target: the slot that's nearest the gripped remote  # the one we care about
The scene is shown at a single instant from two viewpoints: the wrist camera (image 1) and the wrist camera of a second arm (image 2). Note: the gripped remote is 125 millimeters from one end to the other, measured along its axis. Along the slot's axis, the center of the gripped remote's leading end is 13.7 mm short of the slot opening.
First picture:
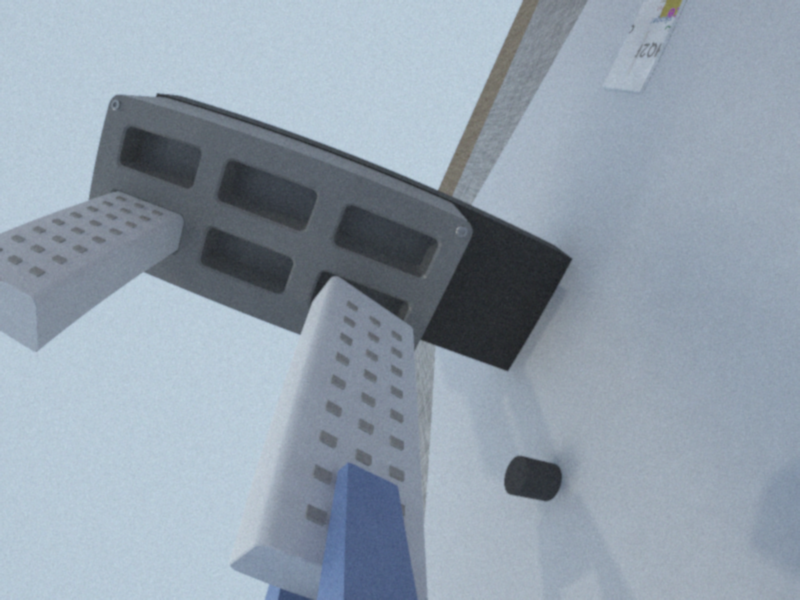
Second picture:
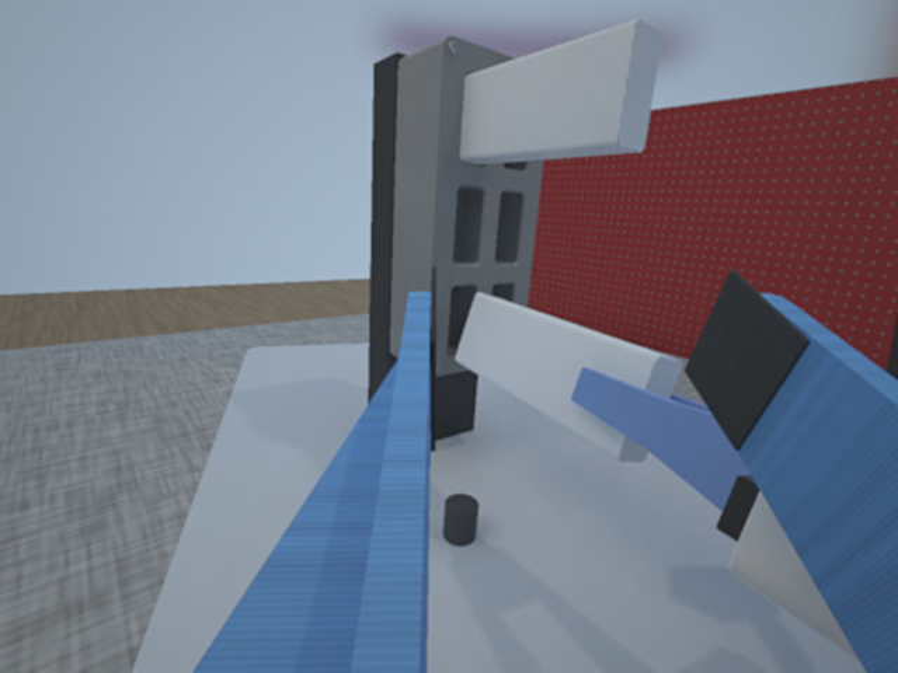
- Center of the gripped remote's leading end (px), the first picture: [363, 317]
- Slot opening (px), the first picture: [359, 305]
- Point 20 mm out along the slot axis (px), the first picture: [356, 324]
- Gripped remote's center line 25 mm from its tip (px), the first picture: [358, 348]
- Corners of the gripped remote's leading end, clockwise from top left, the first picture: [334, 273], [415, 329], [389, 356], [310, 304]
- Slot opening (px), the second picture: [462, 321]
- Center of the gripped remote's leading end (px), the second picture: [477, 329]
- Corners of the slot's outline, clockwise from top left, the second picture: [452, 286], [477, 285], [472, 353], [447, 357]
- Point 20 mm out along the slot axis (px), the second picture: [482, 328]
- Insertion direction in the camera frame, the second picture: [-0.58, -0.25, 0.77]
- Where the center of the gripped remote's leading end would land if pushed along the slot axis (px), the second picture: [464, 324]
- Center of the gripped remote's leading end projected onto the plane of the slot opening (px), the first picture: [364, 305]
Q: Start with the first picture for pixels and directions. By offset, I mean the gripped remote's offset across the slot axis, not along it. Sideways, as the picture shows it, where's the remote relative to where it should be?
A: Too far right
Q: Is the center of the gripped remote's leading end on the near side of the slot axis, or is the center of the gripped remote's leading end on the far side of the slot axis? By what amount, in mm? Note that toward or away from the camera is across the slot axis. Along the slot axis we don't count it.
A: 1 mm to the near side
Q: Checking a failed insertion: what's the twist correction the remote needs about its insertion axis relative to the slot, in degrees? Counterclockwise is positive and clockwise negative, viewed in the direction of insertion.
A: 15.3°
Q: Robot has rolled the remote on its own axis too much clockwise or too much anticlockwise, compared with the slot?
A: clockwise
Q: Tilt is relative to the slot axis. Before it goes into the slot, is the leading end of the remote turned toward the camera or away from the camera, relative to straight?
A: toward
